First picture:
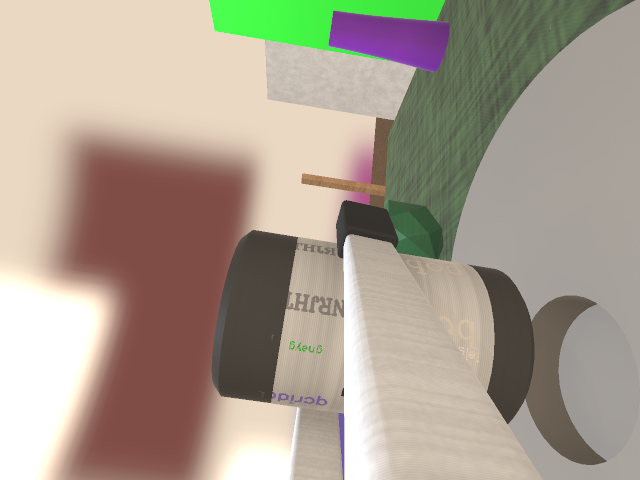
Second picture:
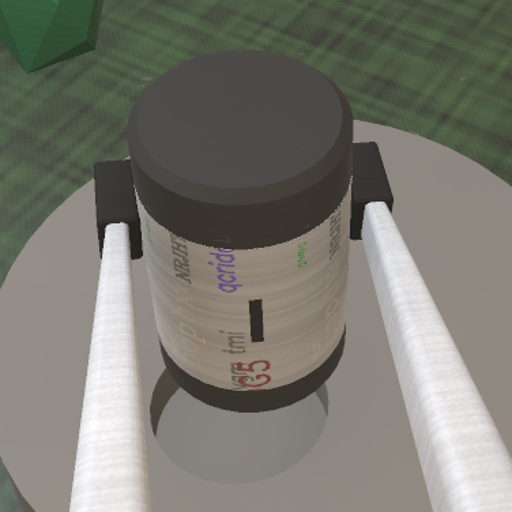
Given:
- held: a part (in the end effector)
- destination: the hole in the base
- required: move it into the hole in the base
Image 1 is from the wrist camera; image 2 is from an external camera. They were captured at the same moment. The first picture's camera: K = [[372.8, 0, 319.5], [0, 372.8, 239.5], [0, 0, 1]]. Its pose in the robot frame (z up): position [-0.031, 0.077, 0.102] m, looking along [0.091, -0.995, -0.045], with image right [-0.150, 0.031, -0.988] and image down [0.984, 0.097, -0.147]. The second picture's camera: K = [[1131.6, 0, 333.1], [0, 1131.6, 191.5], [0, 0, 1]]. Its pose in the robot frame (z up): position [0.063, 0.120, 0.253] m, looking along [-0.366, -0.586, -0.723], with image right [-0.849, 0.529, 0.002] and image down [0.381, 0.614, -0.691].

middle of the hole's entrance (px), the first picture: [568, 373]
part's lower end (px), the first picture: [489, 346]
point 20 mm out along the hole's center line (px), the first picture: [495, 363]
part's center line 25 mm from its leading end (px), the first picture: [395, 332]
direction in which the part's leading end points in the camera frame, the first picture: [0.99, 0.16, 0.05]
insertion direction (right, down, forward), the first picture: [0.99, 0.15, 0.04]
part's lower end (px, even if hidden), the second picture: [253, 339]
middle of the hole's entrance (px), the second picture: [239, 403]
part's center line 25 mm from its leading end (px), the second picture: [249, 265]
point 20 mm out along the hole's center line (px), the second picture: [234, 353]
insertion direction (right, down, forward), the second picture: [0.00, 0.69, 0.72]
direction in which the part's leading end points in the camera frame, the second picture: [-0.02, 0.69, 0.72]
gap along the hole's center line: 23 mm
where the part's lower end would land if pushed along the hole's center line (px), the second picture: [258, 397]
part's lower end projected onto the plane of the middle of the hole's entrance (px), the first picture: [574, 358]
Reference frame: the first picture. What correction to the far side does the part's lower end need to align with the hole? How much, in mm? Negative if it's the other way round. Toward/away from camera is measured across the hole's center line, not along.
2
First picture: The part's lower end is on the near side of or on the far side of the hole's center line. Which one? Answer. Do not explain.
near side
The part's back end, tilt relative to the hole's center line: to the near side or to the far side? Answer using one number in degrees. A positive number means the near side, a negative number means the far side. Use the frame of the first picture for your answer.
1
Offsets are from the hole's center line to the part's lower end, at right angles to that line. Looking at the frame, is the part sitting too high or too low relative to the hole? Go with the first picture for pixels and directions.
Too high
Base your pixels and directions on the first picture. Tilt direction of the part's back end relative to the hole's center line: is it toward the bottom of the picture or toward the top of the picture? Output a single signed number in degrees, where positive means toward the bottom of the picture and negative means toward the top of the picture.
-1
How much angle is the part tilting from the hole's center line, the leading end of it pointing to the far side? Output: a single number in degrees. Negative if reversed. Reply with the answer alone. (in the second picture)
0
